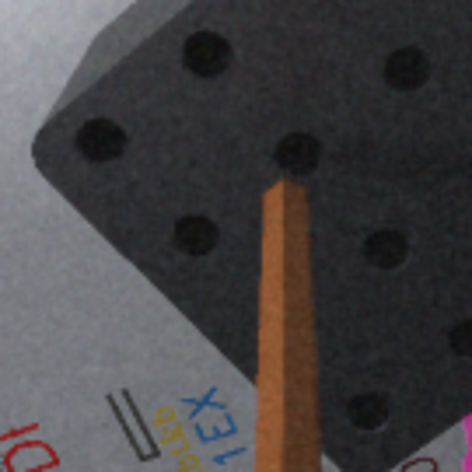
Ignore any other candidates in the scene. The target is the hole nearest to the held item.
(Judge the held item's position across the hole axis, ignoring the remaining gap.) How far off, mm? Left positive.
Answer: 3 mm
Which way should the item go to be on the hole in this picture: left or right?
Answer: right
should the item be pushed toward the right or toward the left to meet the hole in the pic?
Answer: toward the right
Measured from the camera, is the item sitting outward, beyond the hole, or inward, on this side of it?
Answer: Inward
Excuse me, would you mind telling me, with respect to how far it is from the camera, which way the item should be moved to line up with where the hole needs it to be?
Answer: Farther from the camera
